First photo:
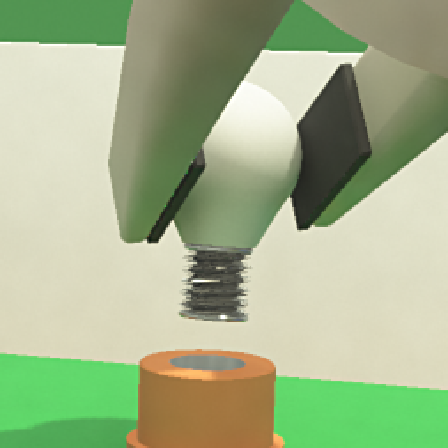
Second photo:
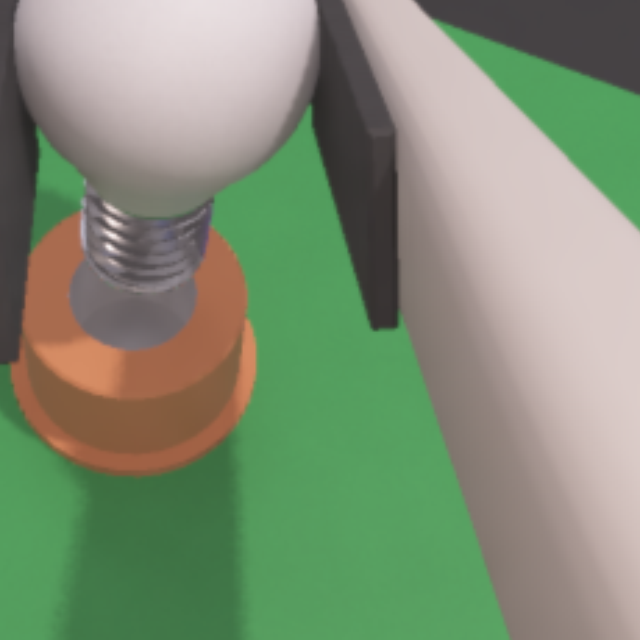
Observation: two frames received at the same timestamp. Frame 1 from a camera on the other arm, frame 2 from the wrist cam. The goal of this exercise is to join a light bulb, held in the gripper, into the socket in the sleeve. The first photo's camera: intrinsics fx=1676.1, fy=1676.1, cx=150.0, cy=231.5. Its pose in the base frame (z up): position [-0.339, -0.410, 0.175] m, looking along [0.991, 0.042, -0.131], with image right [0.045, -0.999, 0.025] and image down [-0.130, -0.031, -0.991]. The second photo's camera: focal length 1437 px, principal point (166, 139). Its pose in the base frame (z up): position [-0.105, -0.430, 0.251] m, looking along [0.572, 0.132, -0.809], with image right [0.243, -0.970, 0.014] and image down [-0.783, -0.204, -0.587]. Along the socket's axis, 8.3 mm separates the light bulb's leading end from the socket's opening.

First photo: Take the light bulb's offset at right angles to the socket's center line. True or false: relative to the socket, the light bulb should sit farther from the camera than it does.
False
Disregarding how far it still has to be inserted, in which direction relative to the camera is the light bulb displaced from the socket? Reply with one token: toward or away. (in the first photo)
away
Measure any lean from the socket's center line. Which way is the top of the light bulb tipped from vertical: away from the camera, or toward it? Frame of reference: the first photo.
away
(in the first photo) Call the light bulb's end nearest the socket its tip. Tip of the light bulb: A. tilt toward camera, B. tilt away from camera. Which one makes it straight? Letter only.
B
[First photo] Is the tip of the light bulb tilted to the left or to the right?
The tip is tilted to the left.
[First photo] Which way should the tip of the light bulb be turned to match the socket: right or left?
Right
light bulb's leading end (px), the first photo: (213, 318)
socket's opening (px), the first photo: (207, 362)
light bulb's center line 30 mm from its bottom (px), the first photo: (225, 161)
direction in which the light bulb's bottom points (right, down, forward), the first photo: [-0.08, 1.00, 0.02]
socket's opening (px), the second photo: (132, 292)
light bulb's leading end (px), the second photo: (142, 246)
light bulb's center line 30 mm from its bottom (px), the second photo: (166, 53)
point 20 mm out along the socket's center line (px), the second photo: (131, 195)
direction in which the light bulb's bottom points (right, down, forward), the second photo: [-0.09, 0.66, 0.75]
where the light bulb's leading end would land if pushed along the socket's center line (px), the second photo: (142, 284)
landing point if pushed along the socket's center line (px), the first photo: (211, 361)
